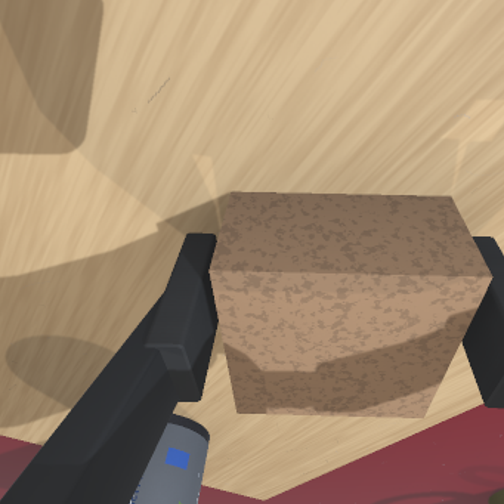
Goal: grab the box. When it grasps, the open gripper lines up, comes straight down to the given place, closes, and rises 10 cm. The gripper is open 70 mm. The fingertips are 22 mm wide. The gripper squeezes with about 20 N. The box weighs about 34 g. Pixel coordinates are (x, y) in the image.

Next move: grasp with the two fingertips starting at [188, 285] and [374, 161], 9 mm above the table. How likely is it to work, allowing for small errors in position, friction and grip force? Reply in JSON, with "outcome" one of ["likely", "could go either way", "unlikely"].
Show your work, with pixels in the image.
Way in: clear.
The fingers overlap it by 23 mm from their tips.
They meet a corner or a slope.
That's too steep for friction to hold.
Answer: {"outcome": "unlikely"}
